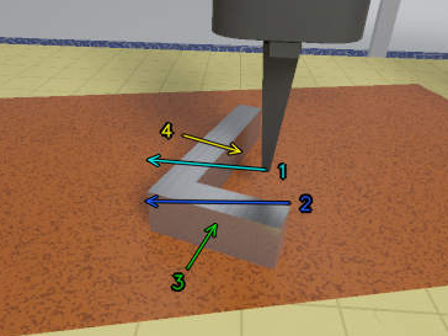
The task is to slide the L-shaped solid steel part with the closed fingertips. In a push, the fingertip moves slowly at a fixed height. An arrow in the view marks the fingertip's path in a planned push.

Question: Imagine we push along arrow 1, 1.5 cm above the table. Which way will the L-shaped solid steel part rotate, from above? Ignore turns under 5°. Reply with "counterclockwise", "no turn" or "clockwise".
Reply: counterclockwise
